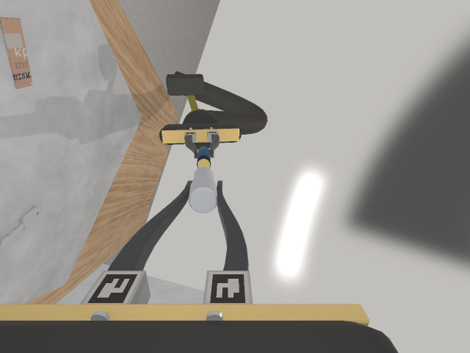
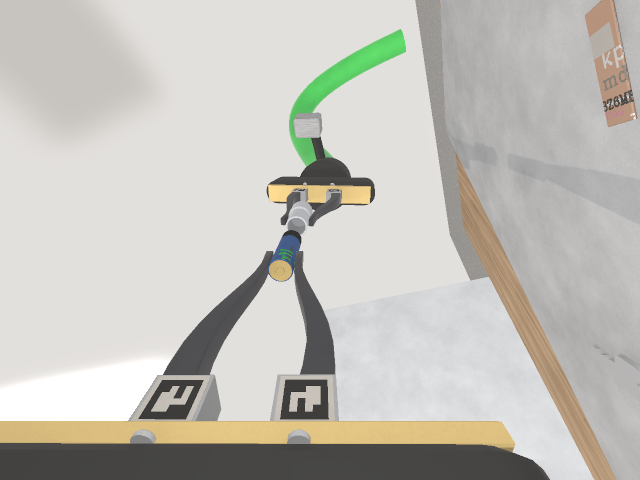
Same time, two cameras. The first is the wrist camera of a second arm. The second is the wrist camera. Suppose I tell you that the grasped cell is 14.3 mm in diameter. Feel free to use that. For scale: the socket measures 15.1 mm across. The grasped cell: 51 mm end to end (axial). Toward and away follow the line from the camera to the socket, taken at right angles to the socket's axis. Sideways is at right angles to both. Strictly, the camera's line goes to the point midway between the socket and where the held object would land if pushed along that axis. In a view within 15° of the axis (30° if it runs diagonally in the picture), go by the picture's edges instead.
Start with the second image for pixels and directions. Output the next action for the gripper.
It's lined up and straight, so slide it straight in.
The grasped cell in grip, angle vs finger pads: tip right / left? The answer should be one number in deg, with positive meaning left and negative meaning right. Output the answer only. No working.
-2
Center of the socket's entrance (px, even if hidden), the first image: [203, 175]
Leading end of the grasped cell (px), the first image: [203, 164]
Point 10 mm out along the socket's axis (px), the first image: [203, 171]
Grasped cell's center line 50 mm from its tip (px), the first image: [204, 151]
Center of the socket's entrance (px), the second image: [296, 226]
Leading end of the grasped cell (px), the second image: [291, 239]
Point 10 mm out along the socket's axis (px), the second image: [295, 230]
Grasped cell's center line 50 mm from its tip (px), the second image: [280, 270]
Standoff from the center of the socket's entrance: 29 mm
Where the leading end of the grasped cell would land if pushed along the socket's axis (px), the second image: [296, 226]
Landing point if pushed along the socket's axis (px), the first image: [203, 175]
